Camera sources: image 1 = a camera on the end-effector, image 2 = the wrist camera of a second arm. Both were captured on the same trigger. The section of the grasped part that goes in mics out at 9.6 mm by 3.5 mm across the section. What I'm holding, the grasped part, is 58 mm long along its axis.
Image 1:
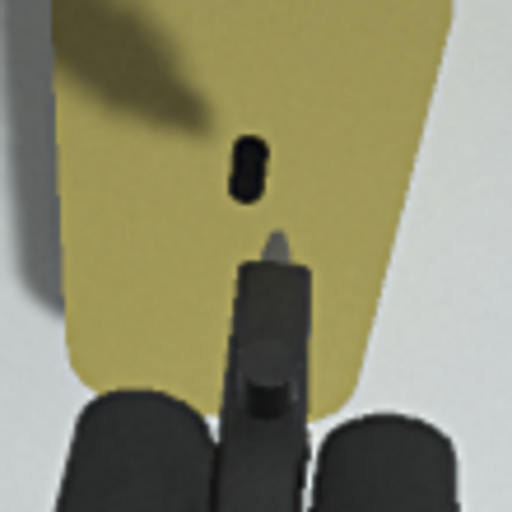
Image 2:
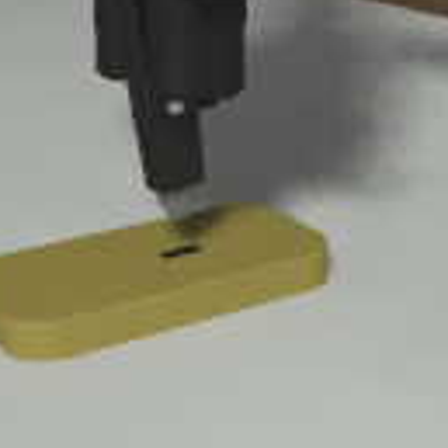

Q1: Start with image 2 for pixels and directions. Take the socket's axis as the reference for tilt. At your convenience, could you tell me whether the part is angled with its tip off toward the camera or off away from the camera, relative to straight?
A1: Away

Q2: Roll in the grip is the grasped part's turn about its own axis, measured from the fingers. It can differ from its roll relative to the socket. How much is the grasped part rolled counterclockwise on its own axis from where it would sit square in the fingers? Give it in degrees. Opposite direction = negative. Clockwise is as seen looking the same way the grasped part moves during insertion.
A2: 0

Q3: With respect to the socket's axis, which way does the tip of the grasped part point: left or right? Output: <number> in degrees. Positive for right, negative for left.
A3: 4

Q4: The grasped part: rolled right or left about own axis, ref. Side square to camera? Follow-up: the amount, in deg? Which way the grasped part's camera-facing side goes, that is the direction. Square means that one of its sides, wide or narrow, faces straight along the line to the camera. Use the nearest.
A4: Hard to tell from this view: probably between 5° right and 44° right. A closer look or another angle would help.

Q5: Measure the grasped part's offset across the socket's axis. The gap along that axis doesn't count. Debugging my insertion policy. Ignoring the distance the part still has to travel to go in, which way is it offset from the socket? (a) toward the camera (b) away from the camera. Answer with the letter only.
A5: a

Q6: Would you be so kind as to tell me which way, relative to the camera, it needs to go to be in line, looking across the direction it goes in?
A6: Away from the camera
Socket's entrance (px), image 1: [248, 170]
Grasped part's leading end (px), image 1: [276, 244]
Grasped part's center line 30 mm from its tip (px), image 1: [259, 464]
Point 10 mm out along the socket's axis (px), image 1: [241, 226]
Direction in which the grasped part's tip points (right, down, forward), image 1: [0.07, -0.84, 0.54]
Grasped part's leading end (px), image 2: [180, 216]
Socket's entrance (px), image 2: [180, 251]
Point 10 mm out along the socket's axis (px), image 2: [177, 212]
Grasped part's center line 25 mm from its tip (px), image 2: [165, 111]
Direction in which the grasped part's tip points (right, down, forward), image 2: [0.07, 0.87, 0.49]
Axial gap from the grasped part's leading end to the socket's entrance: 10.6 mm
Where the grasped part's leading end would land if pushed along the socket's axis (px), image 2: [183, 258]
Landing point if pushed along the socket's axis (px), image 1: [282, 184]

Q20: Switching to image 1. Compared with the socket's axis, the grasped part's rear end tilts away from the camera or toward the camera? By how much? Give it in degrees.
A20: Away, 5°

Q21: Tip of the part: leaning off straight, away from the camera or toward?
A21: Toward

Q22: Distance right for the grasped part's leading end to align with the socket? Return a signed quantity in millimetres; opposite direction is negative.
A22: -4.3
